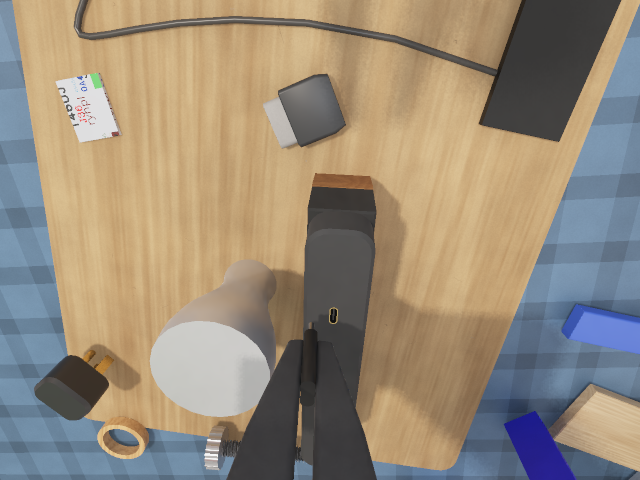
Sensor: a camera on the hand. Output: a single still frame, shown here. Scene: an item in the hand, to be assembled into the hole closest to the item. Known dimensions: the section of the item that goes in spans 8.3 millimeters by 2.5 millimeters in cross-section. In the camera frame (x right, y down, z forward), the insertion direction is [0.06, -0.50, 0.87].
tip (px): [311, 328]
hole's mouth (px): [333, 315]
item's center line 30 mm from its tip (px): [308, 386]
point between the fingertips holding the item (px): [310, 345]
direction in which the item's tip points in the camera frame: [0.02, -0.50, 0.86]
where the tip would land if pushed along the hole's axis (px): [312, 314]
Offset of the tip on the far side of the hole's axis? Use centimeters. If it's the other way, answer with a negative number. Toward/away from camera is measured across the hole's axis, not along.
0.0
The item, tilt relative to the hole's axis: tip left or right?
left
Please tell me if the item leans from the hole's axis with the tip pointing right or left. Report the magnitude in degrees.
left, 2 degrees
